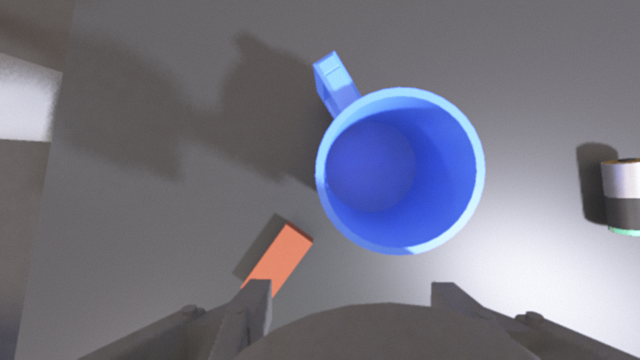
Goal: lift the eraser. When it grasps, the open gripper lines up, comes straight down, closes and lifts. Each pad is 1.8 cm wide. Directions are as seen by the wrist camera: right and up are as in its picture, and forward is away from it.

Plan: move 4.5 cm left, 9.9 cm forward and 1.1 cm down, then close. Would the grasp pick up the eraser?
Yes.

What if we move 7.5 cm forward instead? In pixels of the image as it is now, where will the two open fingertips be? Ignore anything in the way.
(290, 253) and (387, 254)

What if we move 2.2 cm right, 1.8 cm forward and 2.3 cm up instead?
(324, 236) and (462, 238)

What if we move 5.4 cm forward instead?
(287, 262) and (395, 263)

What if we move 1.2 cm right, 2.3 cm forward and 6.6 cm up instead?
(303, 148) and (436, 148)
